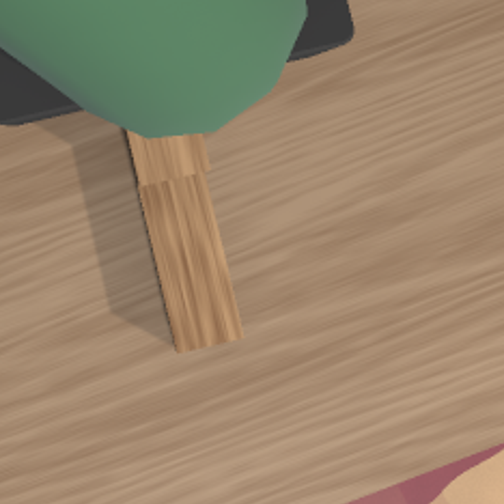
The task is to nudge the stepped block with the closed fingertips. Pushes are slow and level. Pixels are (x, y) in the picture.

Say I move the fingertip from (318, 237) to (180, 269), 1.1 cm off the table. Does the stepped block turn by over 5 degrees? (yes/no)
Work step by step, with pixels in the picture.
In the picture, it goes mostly left.
The center of mass is at (174, 193).
The push's line passes below the center of mass.
Pushing left, below the center of mass, turns it clockwise.
Answer: yes
